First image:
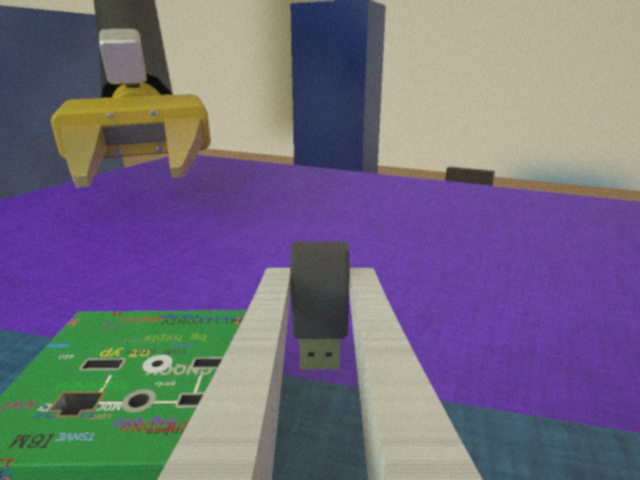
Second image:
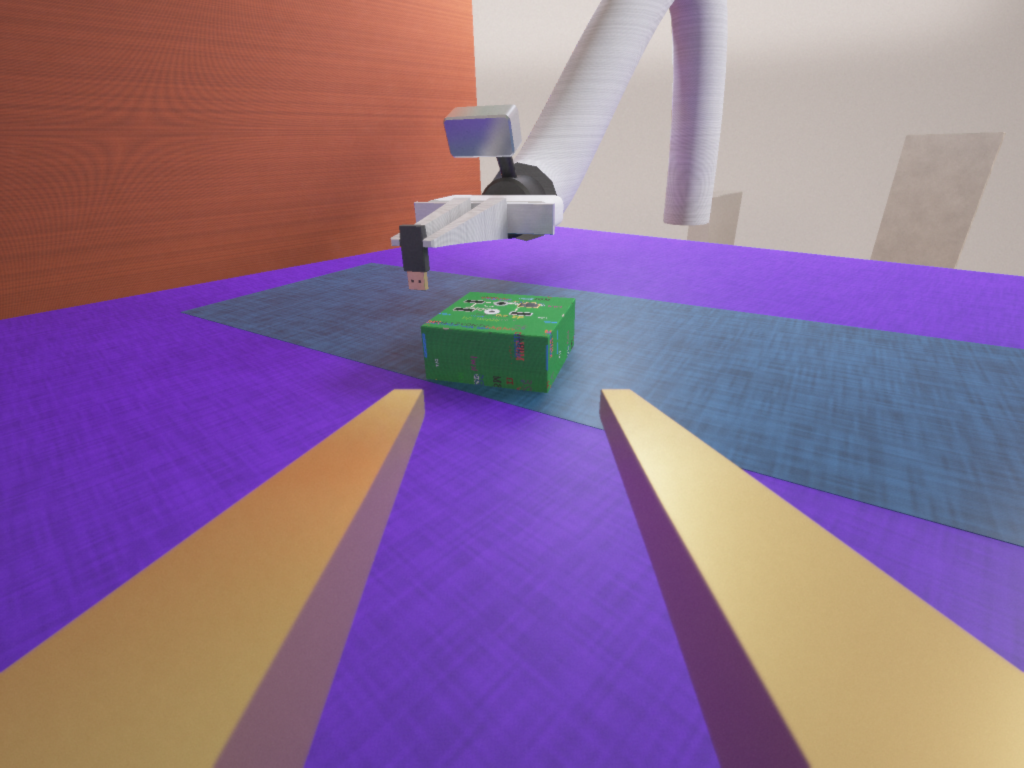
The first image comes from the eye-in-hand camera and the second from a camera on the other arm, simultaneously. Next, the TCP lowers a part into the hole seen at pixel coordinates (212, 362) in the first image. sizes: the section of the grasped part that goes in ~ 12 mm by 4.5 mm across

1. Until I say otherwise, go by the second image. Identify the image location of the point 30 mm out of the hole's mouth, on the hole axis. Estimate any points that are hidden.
(460, 260)
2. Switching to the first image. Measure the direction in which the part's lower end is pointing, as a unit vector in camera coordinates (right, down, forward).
[0.00, 0.92, 0.39]
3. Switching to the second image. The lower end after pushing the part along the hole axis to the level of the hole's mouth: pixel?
(420, 300)
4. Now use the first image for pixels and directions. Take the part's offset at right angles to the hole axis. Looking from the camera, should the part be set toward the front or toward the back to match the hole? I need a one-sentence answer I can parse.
It should be set toward the back.
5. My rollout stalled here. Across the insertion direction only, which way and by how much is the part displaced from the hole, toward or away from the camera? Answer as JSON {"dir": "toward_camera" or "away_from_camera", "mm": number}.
{"dir": "toward_camera", "mm": 16.5}
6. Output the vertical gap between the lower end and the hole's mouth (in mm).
7.6 mm
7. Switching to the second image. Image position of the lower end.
(418, 289)
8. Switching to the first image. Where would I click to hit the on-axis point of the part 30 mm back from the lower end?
(319, 278)
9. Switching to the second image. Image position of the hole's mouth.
(464, 309)
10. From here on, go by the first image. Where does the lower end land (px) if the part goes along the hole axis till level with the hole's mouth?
(320, 385)
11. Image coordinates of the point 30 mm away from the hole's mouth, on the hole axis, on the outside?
(203, 284)
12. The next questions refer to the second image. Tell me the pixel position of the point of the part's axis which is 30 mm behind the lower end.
(413, 241)
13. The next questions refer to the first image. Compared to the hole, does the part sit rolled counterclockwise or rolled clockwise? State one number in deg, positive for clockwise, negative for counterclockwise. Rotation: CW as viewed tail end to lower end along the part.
1
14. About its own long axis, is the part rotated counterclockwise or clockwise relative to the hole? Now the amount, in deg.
clockwise, 1 degree
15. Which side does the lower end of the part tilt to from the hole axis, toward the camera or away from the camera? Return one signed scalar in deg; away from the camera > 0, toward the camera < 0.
1
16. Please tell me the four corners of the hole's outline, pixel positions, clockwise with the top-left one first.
(195, 358), (231, 358), (229, 367), (192, 367)
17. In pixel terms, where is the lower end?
(320, 365)
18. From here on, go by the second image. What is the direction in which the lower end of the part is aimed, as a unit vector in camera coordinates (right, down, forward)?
[0.02, 0.90, 0.43]
